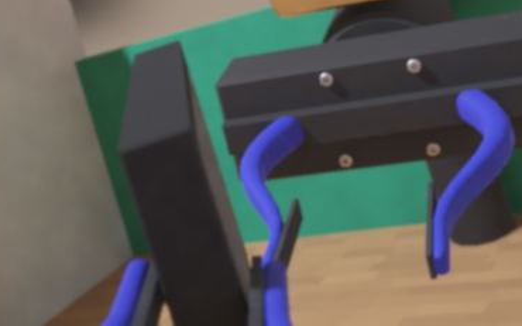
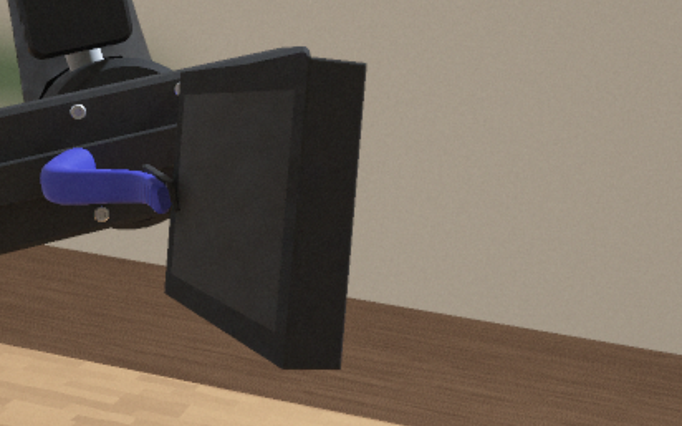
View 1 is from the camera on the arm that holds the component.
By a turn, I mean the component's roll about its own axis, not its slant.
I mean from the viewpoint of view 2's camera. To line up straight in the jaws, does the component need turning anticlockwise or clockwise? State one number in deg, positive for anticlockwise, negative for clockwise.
17
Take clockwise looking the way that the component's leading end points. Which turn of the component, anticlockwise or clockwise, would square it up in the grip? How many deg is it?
17° clockwise
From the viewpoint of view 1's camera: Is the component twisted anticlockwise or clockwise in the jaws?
anticlockwise
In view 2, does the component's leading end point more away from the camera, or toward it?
toward
